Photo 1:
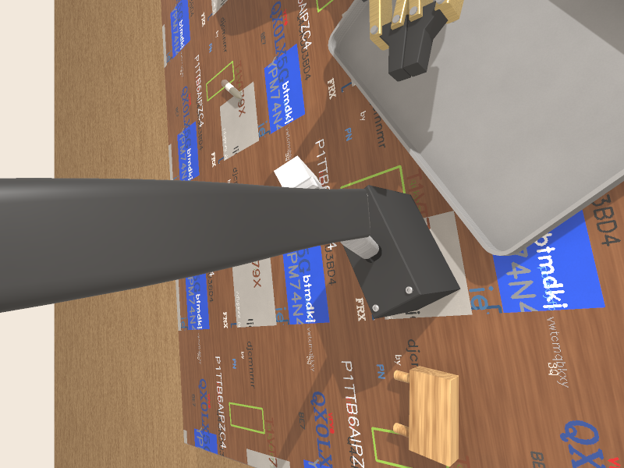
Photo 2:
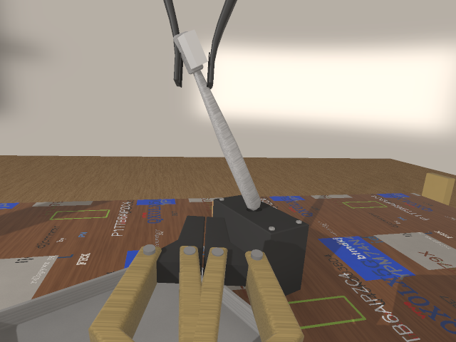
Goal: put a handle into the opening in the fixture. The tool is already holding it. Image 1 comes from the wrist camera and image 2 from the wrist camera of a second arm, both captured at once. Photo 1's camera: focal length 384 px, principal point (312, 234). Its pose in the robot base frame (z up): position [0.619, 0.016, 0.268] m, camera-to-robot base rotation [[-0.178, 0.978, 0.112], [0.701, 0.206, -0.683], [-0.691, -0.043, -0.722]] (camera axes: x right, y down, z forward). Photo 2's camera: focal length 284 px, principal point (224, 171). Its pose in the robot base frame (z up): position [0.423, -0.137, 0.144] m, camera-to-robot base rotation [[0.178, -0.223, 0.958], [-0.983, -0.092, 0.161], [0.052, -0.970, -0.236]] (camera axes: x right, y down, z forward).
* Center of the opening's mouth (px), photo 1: (372, 253)
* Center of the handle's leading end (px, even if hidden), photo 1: (369, 251)
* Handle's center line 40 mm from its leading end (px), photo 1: (359, 241)
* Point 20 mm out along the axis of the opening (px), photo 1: (354, 253)
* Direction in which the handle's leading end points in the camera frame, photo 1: [0.29, 0.17, 0.94]
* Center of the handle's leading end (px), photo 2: (255, 207)
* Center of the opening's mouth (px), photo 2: (254, 209)
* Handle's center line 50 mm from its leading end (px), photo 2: (233, 156)
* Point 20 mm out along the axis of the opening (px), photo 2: (256, 186)
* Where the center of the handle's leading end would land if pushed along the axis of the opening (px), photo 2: (255, 210)
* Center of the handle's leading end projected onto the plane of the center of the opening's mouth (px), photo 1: (371, 251)
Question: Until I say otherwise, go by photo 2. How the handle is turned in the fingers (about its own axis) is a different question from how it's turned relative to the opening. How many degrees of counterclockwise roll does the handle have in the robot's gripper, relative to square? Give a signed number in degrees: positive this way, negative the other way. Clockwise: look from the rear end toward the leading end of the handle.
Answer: 34.3
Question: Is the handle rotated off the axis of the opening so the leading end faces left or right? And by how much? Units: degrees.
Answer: Right, 24.4 degrees
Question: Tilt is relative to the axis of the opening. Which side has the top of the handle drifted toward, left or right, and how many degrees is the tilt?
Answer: Left, 24.4°
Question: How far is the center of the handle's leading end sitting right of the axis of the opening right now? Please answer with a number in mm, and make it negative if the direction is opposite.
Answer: 1.2
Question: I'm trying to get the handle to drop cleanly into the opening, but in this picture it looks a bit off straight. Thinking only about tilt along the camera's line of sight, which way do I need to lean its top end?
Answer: Away from the camera
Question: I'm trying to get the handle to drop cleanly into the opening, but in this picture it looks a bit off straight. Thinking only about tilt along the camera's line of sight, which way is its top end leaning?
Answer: Toward the camera
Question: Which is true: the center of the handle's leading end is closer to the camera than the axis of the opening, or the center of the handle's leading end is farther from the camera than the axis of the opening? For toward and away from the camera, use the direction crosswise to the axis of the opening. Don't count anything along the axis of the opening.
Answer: Closer
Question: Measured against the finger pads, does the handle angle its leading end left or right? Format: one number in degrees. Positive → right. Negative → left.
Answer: 27.9
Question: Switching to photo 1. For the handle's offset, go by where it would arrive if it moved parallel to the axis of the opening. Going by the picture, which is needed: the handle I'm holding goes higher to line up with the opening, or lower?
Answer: lower
